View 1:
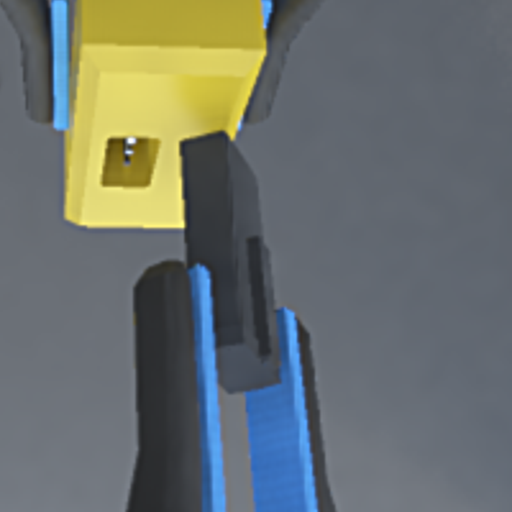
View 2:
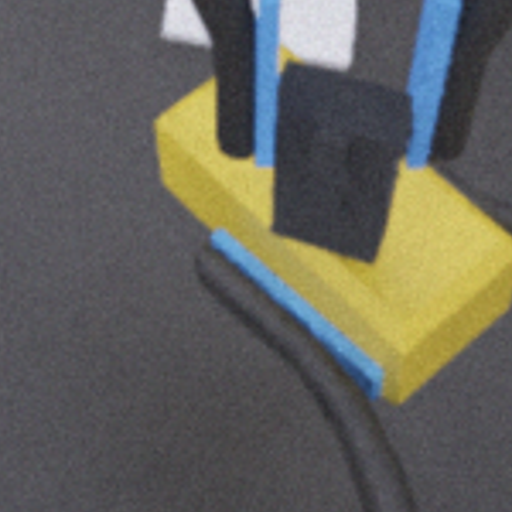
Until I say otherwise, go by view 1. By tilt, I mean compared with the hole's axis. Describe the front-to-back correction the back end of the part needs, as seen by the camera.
Leaning away from the camera
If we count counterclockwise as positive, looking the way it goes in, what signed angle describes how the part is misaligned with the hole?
28.4°
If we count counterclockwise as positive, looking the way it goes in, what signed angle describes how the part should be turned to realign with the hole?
-28.4°
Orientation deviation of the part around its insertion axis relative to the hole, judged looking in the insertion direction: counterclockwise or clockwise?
counterclockwise
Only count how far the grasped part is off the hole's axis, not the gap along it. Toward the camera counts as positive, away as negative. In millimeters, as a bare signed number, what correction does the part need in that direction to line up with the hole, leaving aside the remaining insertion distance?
-5.5
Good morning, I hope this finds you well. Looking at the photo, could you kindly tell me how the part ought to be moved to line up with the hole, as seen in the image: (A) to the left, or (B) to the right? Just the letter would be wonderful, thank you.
A
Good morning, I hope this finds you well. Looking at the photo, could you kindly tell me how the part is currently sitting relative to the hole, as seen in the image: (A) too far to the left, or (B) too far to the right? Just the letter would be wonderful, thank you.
B
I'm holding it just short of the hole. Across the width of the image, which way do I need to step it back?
To the left.
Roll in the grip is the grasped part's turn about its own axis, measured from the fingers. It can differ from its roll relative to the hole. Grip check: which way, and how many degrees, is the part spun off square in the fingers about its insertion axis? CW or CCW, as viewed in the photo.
CW 19.3°
